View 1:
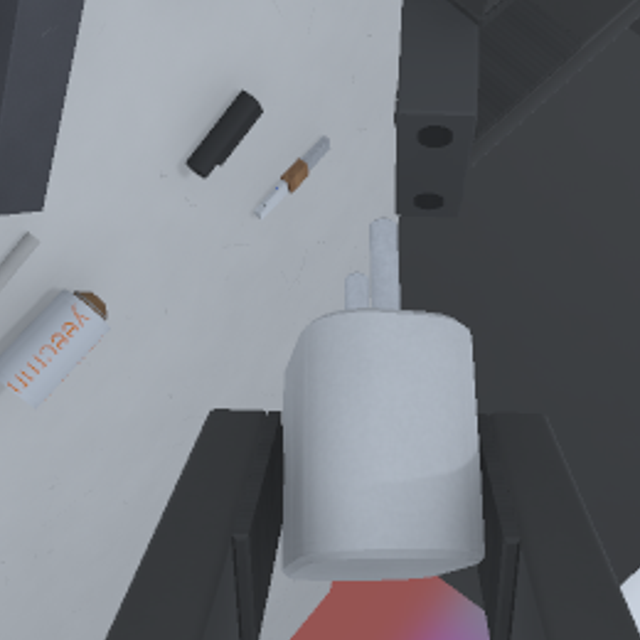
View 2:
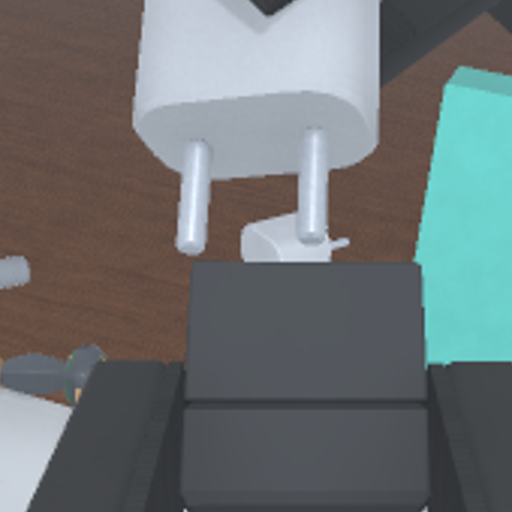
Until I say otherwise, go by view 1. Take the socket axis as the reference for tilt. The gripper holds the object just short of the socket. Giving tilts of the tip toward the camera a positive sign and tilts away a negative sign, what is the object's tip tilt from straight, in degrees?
-2°
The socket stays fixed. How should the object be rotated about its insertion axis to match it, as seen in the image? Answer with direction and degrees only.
counterclockwise 15 degrees
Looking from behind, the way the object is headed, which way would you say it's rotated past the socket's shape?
Clockwise.
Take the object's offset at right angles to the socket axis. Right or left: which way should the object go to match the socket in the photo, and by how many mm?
Right, 10 mm
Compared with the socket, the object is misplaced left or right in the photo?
Left
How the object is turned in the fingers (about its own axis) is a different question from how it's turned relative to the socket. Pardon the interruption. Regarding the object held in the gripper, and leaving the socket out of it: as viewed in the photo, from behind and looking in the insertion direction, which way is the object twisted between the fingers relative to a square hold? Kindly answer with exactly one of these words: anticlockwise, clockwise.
clockwise
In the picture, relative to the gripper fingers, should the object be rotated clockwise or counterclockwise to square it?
It should be rotated counterclockwise.
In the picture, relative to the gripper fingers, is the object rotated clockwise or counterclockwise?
It's rotated clockwise.
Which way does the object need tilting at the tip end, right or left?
Right
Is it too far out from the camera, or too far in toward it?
Too far out from the camera, 9 mm.
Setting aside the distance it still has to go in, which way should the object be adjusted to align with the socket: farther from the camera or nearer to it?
Nearer
